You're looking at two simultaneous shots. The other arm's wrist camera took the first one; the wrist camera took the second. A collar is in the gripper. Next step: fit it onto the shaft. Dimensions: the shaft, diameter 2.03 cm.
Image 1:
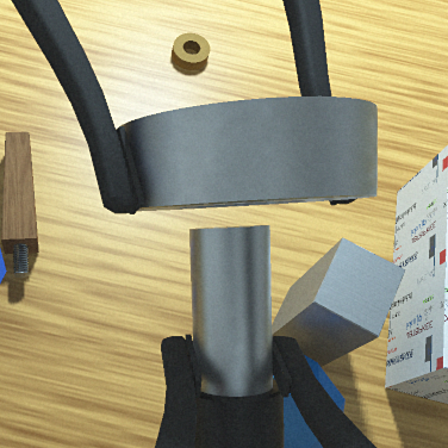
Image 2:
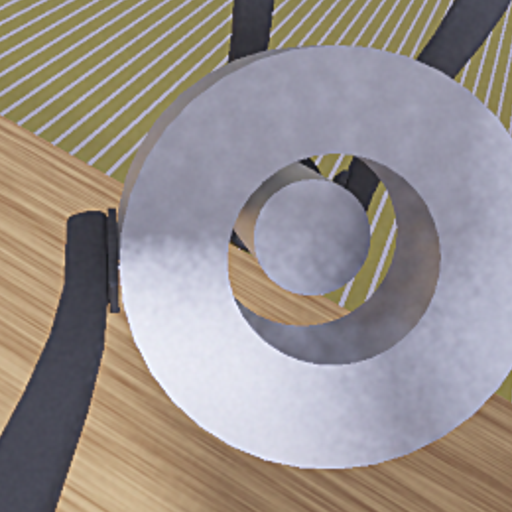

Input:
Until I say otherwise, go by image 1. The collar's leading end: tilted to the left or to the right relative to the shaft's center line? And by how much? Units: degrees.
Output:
0 degrees
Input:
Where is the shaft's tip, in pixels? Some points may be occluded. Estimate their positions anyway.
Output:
[228, 227]
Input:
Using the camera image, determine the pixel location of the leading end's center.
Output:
[241, 204]
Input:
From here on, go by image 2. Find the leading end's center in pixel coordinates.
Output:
[303, 233]
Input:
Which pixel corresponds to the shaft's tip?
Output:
[312, 237]
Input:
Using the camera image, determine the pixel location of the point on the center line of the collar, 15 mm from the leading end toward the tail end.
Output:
[326, 253]
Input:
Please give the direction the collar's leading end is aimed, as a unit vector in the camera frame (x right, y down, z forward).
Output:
[-0.02, -0.07, 1.00]
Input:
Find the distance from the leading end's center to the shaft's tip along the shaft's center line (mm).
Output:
6 mm
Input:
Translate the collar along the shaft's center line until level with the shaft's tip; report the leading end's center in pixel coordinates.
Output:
[296, 227]
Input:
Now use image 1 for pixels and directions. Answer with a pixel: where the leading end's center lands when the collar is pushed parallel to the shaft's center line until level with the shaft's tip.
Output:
[241, 226]
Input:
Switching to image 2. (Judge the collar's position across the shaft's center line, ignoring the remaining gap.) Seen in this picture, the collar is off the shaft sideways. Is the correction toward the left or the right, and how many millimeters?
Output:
Toward the right, 3 mm
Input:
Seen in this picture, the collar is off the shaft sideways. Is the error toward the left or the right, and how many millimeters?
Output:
Toward the left, 3 mm
